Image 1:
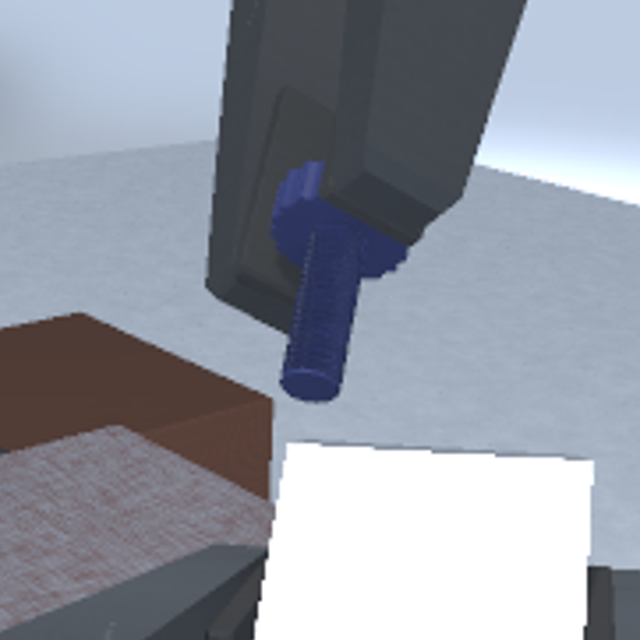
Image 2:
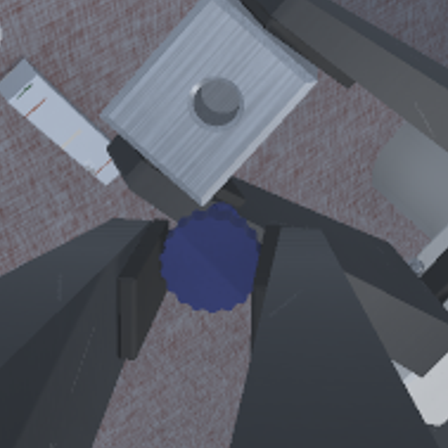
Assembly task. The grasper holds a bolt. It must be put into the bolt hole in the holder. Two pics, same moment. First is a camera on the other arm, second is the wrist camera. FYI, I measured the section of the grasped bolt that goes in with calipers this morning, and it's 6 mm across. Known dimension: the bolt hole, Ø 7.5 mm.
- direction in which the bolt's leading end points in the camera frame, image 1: [-0.08, 0.77, -0.63]
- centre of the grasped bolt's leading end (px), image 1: [309, 388]
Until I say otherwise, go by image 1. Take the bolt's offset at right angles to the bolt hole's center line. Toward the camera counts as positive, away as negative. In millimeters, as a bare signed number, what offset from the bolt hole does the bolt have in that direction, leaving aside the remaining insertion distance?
11
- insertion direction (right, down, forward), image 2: [0.03, -0.07, 1.00]
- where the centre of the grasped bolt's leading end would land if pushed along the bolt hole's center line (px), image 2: [222, 214]
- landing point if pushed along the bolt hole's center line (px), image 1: [304, 414]
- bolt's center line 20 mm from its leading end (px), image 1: [342, 223]
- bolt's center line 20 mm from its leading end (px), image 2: [212, 259]
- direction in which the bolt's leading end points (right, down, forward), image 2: [0.01, -0.06, 1.00]
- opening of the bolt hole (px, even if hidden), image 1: [452, 491]
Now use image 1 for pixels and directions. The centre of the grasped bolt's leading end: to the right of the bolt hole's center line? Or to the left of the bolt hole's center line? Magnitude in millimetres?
left, 15 mm
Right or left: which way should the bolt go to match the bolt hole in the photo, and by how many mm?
Right, 15 mm
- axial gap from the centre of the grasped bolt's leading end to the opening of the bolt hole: 3 mm
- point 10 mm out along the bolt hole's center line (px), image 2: [209, 116]
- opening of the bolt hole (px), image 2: [215, 104]
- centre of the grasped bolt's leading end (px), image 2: [221, 219]
